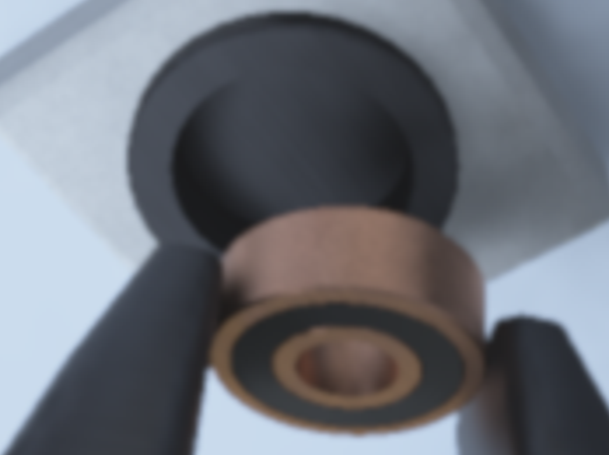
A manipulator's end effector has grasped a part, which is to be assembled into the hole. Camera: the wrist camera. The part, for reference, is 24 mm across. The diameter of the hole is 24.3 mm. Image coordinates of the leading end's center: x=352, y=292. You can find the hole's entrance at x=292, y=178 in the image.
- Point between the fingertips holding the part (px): x=345, y=344
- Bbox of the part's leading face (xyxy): [218, 208, 485, 364]
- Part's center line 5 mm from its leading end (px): x=349, y=339
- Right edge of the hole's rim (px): x=414, y=183
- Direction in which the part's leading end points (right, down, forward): [0.05, -0.80, 0.60]
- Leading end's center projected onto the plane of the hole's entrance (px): x=353, y=193
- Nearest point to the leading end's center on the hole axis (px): x=284, y=276
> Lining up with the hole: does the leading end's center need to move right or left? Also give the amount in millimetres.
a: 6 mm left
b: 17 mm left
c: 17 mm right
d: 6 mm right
a
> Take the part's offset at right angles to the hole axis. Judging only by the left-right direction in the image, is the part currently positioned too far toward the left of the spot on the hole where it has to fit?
No
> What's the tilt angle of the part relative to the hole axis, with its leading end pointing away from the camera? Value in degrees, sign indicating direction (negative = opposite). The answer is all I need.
-17
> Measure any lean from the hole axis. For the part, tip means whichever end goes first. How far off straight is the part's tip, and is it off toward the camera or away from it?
17°, toward the camera
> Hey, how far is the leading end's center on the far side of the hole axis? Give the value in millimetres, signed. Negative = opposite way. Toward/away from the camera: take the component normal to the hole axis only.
2
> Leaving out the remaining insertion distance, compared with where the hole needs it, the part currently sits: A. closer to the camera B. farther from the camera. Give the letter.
B
